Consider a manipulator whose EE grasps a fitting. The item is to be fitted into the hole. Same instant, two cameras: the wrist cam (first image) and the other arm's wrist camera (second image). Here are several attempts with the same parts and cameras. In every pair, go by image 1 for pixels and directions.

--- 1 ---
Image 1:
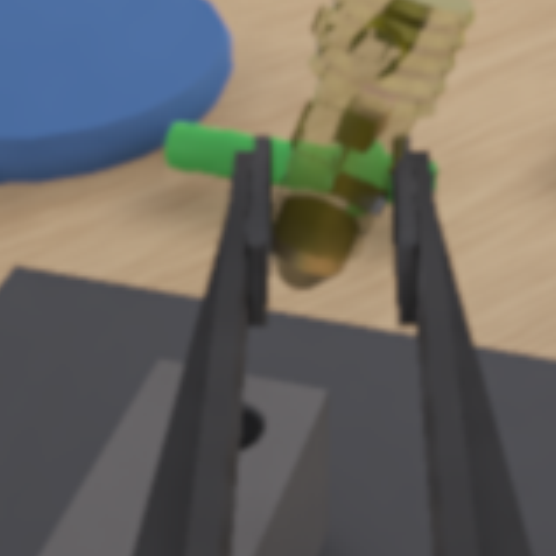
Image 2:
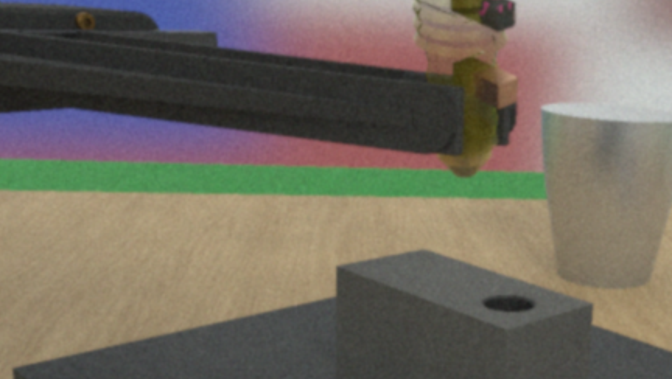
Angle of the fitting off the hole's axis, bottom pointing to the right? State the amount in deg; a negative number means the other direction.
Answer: -20.4

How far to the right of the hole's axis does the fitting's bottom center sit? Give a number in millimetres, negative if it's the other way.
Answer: 10.5

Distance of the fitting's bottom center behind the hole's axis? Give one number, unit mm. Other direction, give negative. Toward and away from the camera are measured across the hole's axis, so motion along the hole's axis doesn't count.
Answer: -6.4
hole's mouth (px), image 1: (224, 426)
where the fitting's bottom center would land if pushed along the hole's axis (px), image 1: (298, 453)
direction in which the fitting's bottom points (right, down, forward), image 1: [-0.34, 0.86, 0.37]

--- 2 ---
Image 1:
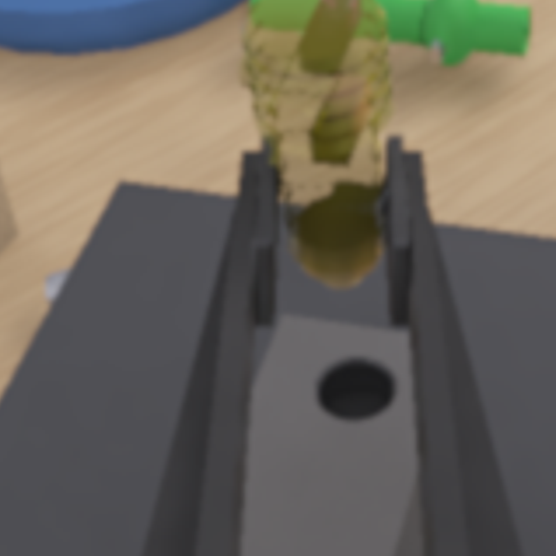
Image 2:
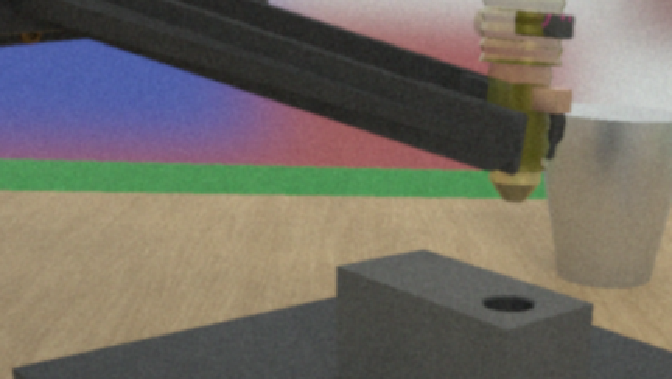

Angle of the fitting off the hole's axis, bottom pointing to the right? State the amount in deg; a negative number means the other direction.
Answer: 0.2

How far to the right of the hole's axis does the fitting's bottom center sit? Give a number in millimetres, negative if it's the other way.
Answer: -0.1
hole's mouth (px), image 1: (355, 388)
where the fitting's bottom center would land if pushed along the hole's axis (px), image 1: (355, 388)
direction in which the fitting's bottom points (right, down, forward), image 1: [0.09, 0.74, 0.67]

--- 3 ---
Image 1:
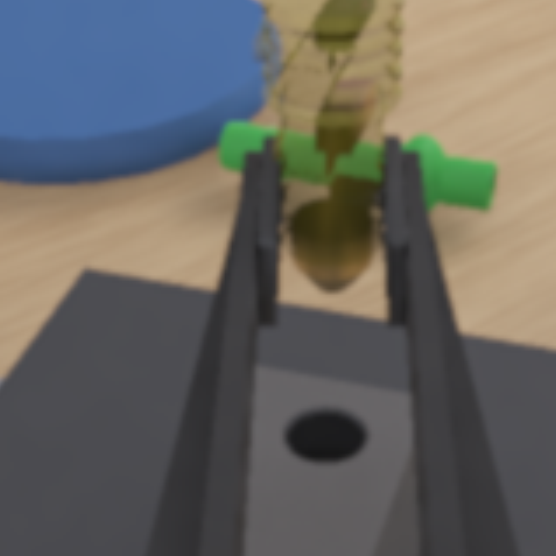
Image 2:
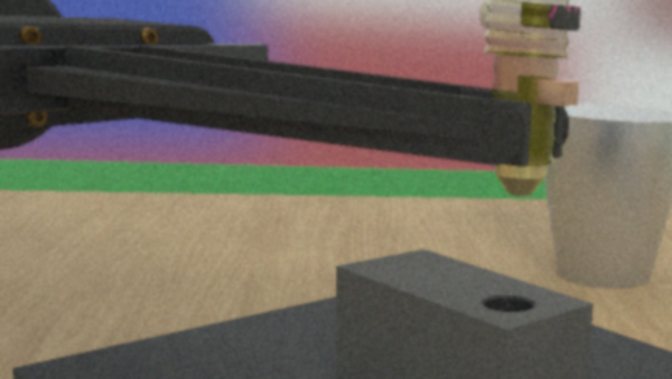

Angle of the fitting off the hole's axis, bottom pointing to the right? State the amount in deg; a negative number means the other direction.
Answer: 0.0

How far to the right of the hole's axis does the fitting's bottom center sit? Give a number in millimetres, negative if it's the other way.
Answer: 0.9

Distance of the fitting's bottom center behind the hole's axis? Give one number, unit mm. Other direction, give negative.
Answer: 1.8
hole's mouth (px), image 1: (325, 434)
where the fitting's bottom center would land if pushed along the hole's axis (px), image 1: (332, 426)
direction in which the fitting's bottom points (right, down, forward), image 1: [0.00, 0.85, 0.53]

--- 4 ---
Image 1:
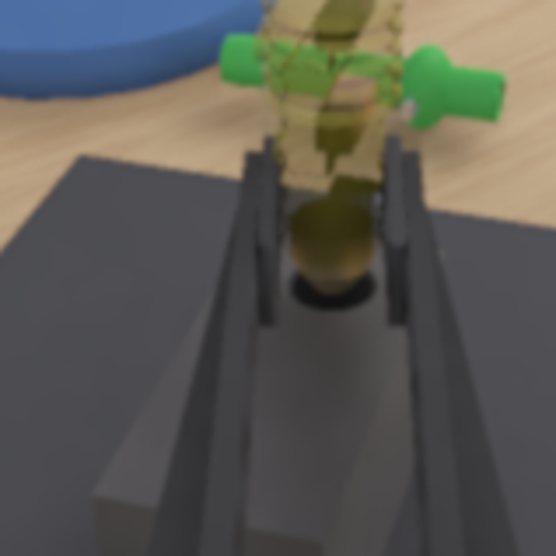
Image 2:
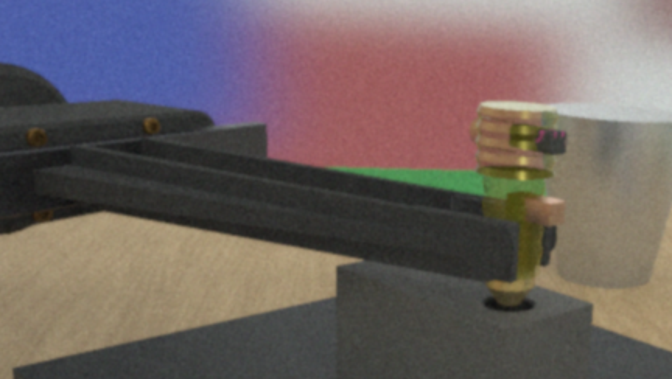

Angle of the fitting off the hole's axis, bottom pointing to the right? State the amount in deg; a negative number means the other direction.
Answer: 0.0

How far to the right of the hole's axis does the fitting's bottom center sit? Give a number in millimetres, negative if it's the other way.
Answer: 0.0

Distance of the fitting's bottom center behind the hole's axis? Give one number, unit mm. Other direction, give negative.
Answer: 0.0
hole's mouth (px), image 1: (332, 284)
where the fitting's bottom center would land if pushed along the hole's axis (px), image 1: (332, 284)
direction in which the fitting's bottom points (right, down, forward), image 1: [0.00, 0.85, 0.53]

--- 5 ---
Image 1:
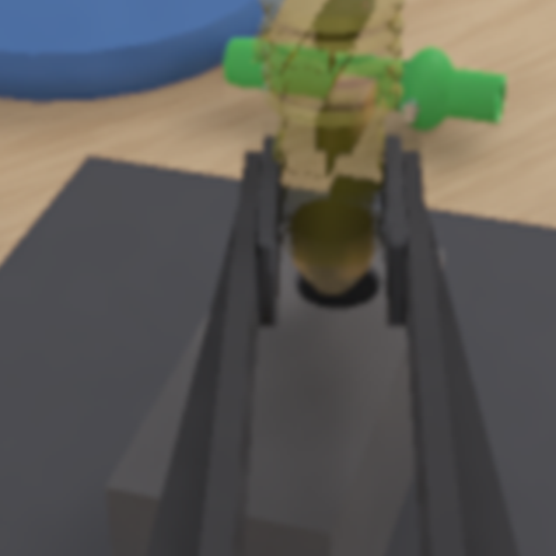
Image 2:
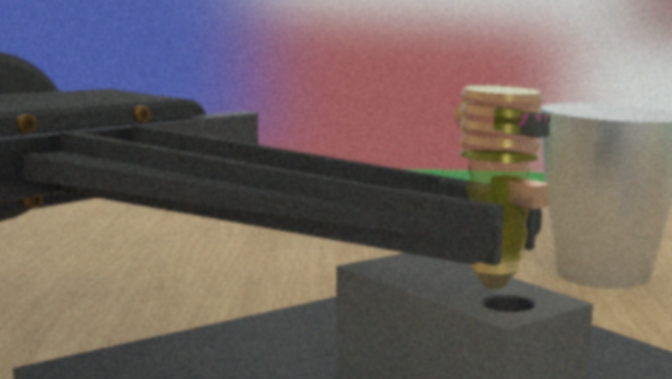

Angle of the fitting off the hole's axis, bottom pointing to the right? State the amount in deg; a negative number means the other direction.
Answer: 0.0

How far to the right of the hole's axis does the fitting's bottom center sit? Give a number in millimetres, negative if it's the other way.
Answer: -0.8

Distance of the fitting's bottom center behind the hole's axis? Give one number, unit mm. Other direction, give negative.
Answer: -4.3
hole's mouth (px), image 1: (338, 282)
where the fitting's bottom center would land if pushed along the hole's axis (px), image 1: (332, 301)
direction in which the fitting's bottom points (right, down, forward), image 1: [0.00, 0.85, 0.53]
